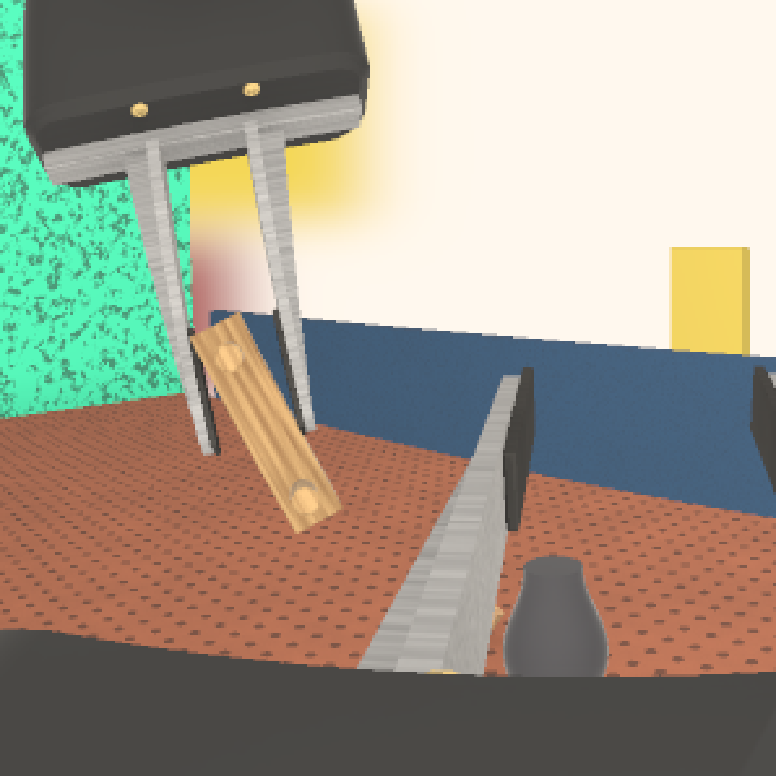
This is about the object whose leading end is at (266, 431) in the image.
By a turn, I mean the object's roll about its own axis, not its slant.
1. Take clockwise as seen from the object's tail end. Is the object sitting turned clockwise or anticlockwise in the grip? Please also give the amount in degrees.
Clockwise, 15 degrees

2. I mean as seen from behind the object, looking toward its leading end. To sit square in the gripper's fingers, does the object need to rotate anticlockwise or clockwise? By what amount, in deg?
Anticlockwise, 15 degrees
